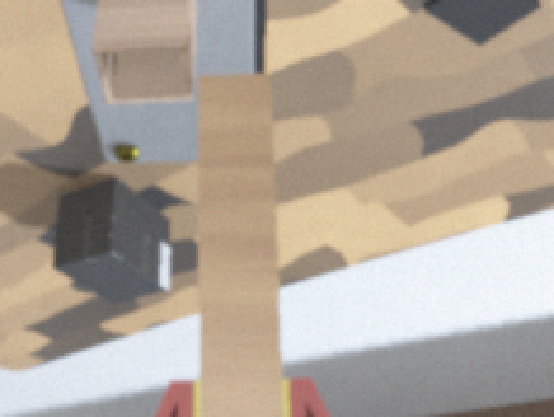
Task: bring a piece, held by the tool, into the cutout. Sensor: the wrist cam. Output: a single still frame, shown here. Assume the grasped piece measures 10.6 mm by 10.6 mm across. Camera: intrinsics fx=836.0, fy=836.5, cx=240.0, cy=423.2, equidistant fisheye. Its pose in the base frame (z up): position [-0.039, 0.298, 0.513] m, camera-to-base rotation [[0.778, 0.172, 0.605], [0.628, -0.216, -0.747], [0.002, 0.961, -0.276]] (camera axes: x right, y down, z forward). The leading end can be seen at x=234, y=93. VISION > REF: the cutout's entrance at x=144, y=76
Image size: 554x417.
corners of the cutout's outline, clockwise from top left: x=101, y=53, x=179, y=50, x=185, y=97, x=112, y=100
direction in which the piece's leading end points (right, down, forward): [-0.02, -0.98, 0.18]
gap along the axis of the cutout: 2.5 mm
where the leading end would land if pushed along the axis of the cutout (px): x=234, y=81
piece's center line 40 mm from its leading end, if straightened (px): x=234, y=333

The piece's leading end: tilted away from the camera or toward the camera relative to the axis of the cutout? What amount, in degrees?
toward, 5°

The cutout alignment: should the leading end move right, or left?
left

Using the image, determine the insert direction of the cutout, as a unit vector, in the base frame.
[0.00, 0.00, -1.00]

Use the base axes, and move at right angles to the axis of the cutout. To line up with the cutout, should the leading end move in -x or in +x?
-x

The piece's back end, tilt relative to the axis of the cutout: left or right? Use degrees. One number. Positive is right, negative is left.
1

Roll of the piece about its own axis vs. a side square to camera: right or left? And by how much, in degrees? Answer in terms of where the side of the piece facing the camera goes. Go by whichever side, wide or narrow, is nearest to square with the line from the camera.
0°
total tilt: 6°
